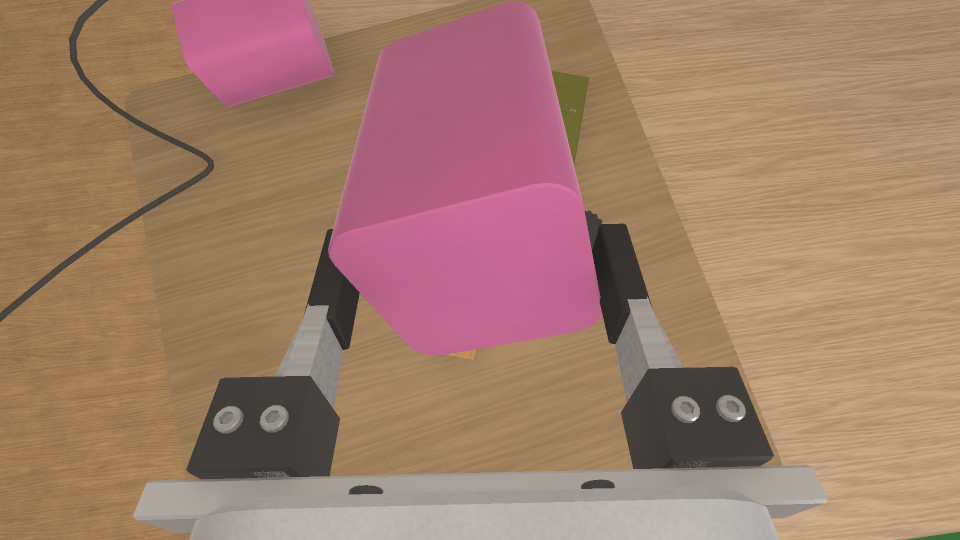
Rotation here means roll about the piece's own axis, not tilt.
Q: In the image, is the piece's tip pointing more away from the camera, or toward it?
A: away

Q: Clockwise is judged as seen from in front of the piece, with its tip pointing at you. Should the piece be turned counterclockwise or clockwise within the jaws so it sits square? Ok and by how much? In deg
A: 17° counterclockwise
